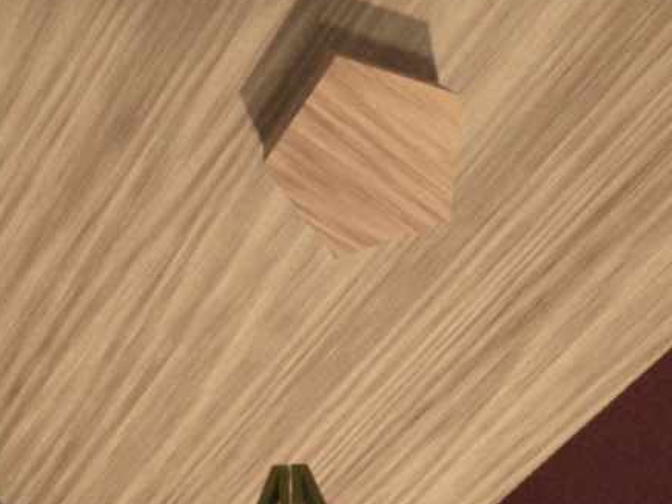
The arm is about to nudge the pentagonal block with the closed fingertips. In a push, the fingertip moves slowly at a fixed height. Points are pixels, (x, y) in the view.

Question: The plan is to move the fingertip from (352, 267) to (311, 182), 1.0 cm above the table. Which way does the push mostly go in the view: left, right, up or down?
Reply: up

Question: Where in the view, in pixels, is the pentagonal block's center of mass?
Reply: (363, 152)

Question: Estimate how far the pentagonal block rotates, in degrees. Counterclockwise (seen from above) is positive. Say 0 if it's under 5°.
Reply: -28
